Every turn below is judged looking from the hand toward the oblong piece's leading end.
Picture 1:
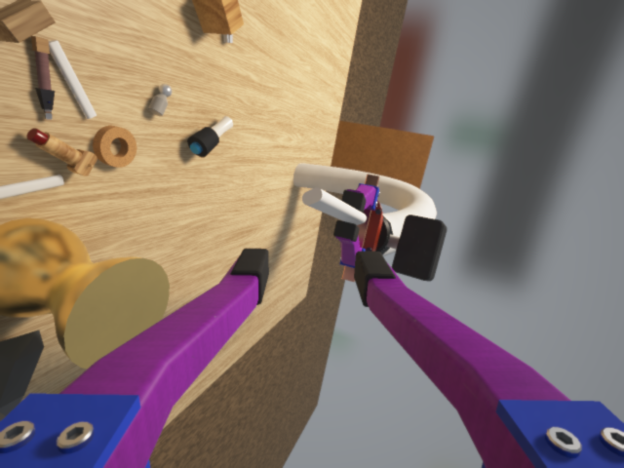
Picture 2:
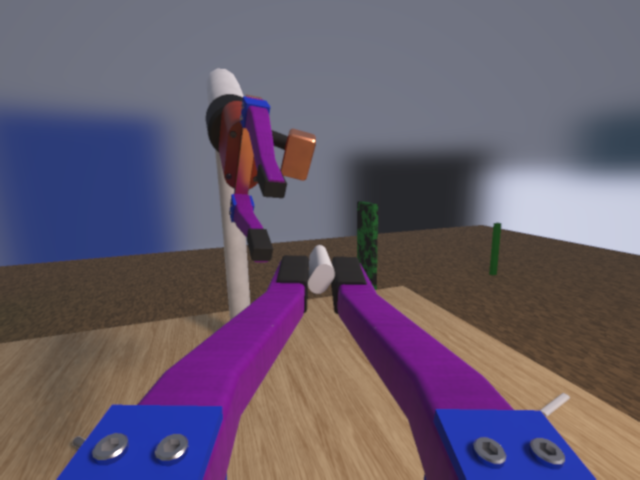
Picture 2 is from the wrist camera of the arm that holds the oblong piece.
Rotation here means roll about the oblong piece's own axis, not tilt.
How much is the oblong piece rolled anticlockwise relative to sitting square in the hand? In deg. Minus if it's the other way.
-31

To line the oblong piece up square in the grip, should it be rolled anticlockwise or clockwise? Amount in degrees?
anticlockwise, 31°
